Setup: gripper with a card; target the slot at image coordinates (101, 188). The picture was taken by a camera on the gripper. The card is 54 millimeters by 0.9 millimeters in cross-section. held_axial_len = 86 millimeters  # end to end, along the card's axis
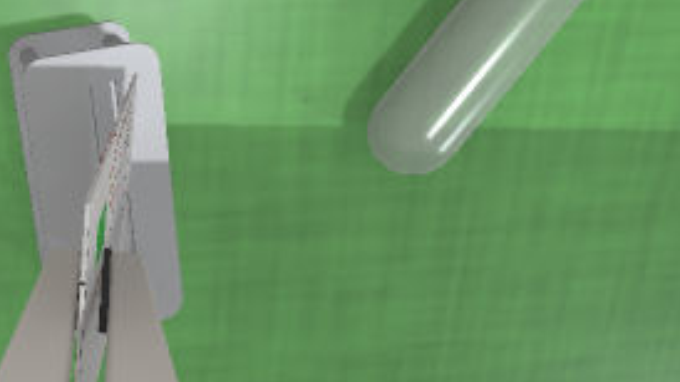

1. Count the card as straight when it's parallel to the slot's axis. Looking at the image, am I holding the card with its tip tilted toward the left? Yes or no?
No

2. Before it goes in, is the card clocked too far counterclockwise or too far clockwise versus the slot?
clockwise

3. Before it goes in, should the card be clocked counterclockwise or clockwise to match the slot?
counterclockwise

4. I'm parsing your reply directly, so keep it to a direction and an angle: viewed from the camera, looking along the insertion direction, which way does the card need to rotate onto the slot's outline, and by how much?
counterclockwise 10°

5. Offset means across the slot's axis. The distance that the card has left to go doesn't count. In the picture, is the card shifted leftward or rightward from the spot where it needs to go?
It's shifted rightward.

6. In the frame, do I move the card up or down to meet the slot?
down

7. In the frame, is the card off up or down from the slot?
up

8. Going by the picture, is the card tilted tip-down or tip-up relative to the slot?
tip-up

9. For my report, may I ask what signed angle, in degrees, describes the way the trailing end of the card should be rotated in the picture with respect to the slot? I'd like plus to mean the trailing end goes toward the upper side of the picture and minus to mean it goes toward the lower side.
+2°
